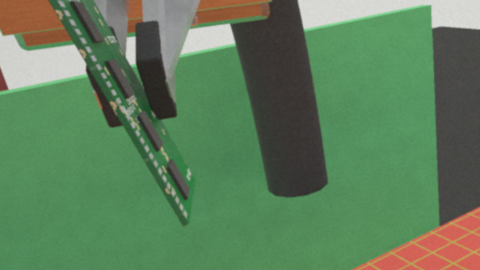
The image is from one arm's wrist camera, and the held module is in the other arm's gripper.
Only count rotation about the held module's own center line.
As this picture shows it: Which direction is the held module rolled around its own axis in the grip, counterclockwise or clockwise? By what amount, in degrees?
16° counterclockwise
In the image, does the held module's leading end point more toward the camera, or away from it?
Toward
